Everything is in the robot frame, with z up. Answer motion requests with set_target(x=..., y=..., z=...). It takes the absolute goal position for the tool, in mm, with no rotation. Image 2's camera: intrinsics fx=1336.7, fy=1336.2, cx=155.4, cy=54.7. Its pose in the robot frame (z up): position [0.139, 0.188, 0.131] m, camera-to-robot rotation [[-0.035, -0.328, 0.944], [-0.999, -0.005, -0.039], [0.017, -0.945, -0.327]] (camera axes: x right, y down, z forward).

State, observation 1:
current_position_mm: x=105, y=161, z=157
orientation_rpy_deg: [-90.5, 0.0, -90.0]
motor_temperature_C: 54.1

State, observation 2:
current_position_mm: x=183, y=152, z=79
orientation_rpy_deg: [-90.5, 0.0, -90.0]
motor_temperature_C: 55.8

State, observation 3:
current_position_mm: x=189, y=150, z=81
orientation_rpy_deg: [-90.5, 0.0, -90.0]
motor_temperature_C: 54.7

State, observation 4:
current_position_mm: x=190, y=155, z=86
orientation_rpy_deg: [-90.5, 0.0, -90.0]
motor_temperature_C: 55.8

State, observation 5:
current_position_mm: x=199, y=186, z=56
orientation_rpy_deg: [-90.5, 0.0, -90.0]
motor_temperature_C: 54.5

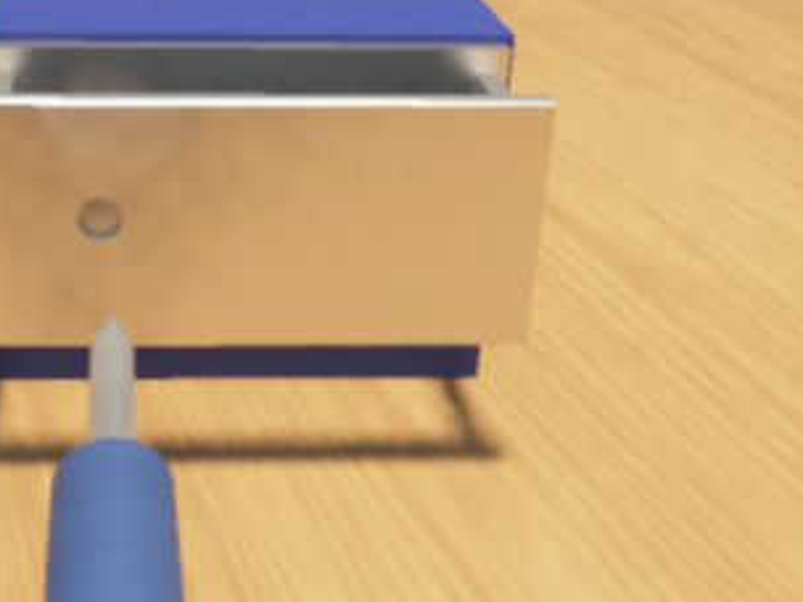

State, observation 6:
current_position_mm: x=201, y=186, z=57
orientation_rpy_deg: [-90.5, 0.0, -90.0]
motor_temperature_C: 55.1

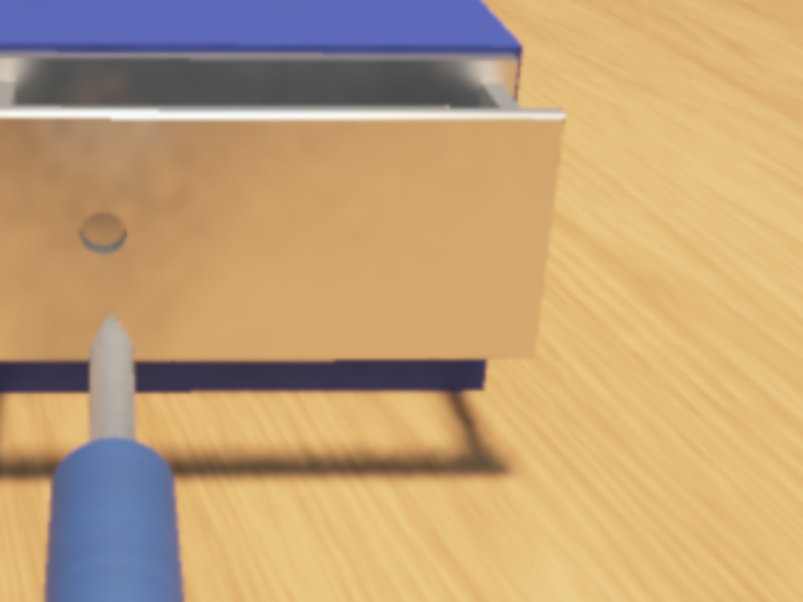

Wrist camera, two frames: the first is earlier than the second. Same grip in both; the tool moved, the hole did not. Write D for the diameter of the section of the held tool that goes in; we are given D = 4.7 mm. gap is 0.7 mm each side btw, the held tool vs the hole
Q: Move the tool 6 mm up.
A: set_target(x=201, y=186, z=63)
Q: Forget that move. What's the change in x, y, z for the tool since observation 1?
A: x=96, y=25, z=-100
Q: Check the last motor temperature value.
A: 55.1 C
